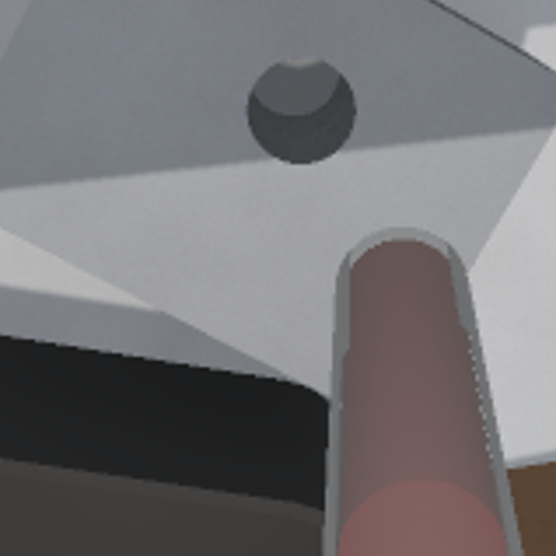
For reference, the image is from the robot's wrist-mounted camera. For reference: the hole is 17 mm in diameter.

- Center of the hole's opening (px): (301, 111)
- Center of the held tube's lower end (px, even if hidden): (401, 285)
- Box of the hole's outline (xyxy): [247, 57, 355, 164]
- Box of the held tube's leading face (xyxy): [342, 230, 461, 339]
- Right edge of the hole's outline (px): (356, 110)
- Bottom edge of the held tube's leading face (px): (401, 340)
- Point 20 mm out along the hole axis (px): (306, 136)
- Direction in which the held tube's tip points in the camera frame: [0.02, -0.29, 0.96]
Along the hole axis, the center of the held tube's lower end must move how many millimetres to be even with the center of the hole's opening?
Can't tell exactly from nearly end-on: probably 50 to 71 mm. A look from the side would settle it.
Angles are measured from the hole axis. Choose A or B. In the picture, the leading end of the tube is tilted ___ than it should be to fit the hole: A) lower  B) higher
B
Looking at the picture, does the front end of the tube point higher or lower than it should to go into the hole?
higher
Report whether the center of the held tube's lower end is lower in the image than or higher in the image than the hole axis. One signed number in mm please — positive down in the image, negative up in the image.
10.5
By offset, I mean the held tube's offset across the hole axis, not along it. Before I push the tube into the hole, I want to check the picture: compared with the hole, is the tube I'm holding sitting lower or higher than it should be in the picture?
lower
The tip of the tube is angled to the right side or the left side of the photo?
It is angled to the right side.
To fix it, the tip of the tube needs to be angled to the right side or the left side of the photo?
It needs to be angled to the left side.
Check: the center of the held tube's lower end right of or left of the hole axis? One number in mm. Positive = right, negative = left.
9.6
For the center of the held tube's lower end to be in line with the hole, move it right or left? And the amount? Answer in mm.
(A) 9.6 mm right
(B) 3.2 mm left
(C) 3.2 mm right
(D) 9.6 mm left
D
